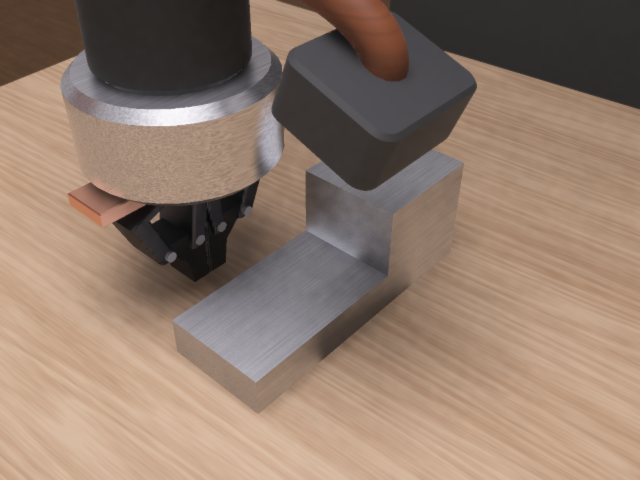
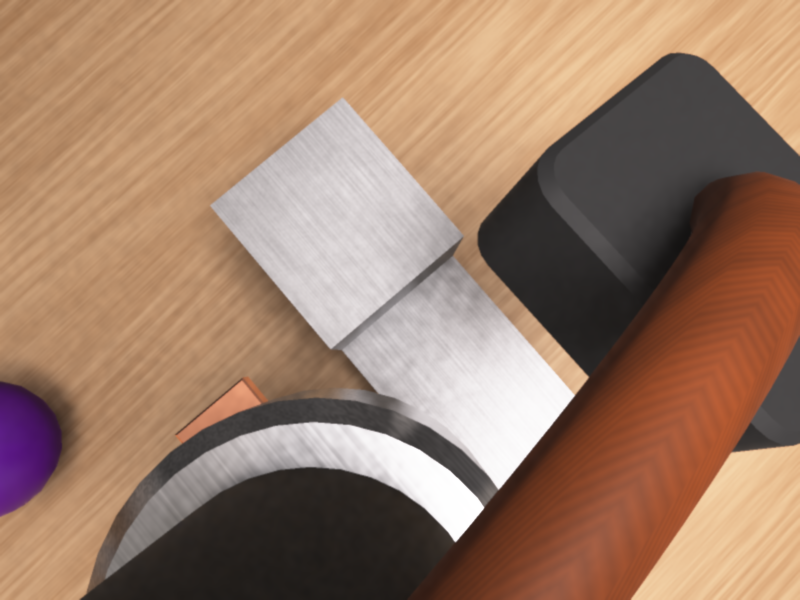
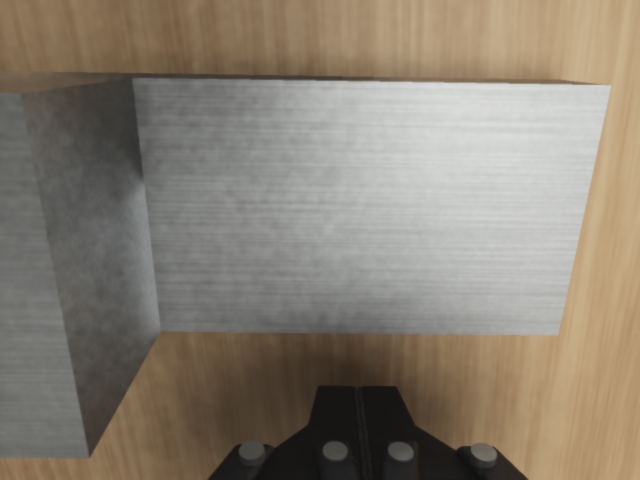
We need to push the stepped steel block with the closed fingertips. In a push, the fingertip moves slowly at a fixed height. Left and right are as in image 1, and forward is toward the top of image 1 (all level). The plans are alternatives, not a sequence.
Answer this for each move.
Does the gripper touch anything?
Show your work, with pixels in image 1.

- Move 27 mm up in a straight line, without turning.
Path of the gripper's tip: (198, 263) to (191, 214)
Height above the table: 6 mm to 34 mm
Nothing is in the way.
Answer: No

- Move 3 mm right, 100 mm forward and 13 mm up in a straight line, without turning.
Path of the gripper's tip: (198, 263) to (226, 124)
Height above the table: 6 mm to 19 mm
After 76 mm, a finger hits the ball at (231, 117).
Answer: Yes
